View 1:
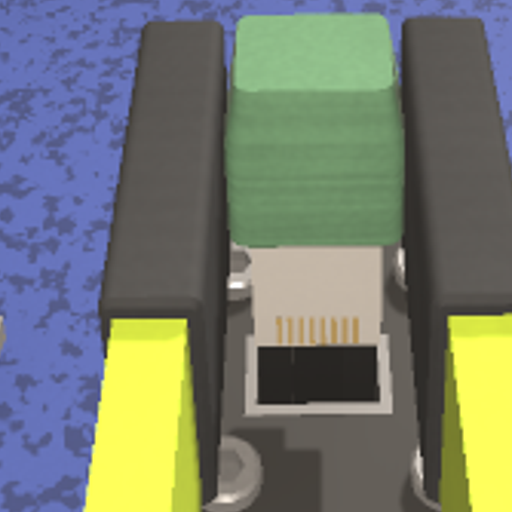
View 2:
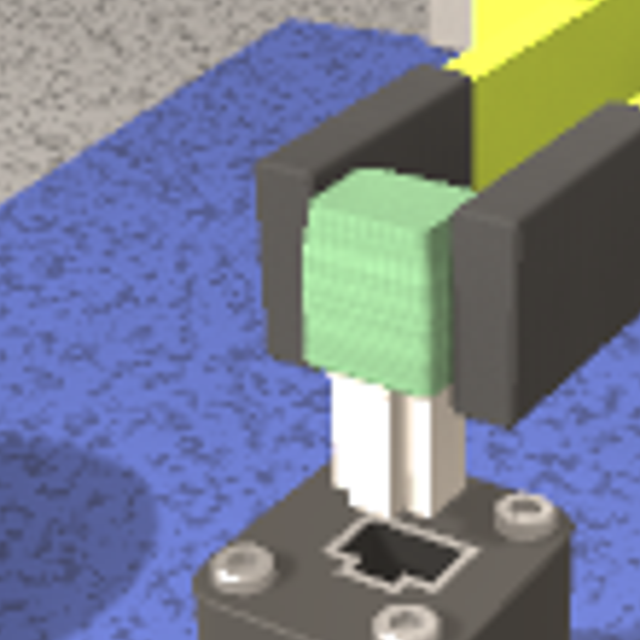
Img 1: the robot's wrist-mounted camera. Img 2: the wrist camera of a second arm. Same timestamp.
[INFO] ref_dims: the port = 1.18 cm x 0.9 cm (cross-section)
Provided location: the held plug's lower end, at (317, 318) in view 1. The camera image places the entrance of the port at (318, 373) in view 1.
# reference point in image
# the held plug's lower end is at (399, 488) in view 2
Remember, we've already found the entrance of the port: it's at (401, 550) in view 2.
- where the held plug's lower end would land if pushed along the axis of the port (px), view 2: (401, 550)
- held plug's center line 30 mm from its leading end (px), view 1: (313, 69)
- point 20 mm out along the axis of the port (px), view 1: (315, 223)
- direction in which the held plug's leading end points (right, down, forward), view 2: [0.04, 0.81, 0.58]
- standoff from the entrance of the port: 7.8 mm
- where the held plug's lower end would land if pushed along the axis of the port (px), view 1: (318, 374)
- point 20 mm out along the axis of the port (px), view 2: (397, 384)
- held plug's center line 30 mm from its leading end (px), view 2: (394, 218)
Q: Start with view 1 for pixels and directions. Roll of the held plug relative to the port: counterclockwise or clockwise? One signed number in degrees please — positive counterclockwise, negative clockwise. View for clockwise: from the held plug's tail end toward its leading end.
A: 0
